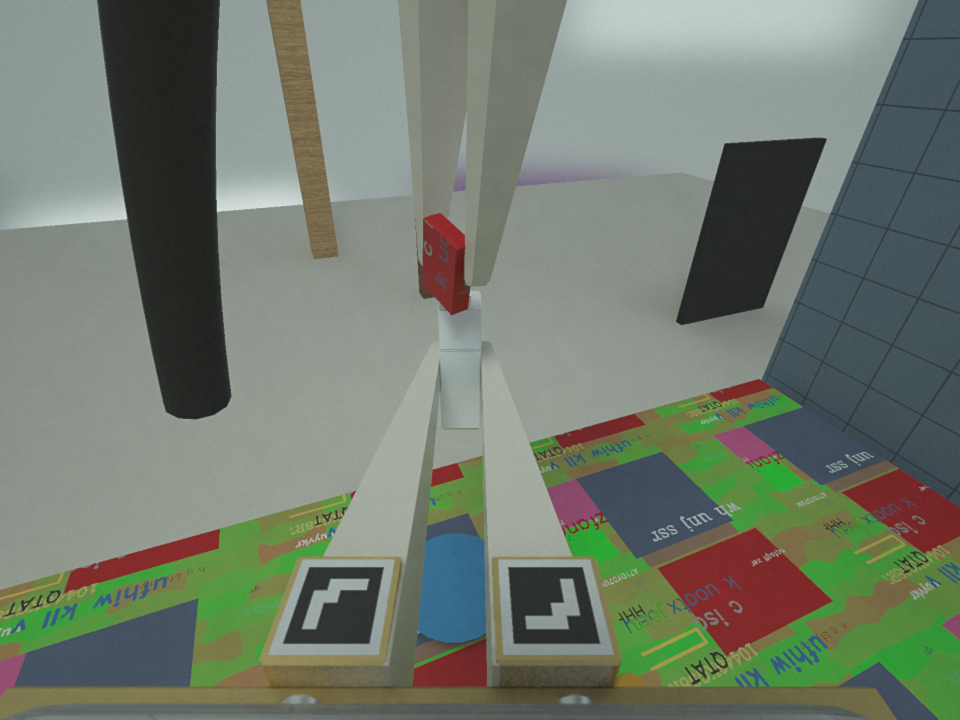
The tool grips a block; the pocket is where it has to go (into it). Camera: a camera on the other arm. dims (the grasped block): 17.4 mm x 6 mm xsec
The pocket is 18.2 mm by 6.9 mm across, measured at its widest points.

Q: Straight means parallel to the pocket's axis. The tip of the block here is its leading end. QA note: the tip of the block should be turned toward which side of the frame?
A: Right
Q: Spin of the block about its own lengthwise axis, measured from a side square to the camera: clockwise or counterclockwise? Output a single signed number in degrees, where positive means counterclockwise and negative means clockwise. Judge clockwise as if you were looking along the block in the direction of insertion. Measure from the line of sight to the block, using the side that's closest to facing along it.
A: 34
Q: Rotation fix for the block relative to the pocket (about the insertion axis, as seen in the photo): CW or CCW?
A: CW
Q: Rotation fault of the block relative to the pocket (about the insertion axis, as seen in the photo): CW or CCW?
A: CCW
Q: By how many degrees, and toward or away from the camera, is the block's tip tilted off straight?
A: 25 degrees, away from the camera.
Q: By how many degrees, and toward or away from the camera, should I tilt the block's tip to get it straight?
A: 25 degrees, toward the camera.
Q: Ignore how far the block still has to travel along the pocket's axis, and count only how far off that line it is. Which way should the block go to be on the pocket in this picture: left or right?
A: right
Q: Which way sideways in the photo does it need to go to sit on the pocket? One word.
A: right
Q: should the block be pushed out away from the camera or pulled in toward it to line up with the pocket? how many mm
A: pushed out away from the camera, 12 mm
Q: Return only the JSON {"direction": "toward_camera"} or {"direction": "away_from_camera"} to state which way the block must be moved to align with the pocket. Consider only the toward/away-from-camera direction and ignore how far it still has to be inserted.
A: {"direction": "away_from_camera"}
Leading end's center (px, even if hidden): (444, 298)
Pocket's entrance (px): (460, 299)
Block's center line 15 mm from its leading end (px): (446, 258)
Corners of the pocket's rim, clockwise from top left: (451, 293), (470, 293), (470, 306), (449, 306)
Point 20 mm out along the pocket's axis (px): (460, 239)
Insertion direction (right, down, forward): [0.00, 0.93, 0.37]
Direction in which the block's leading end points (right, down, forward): [-0.09, 0.68, 0.72]
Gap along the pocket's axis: 4 mm
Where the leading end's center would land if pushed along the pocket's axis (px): (444, 309)
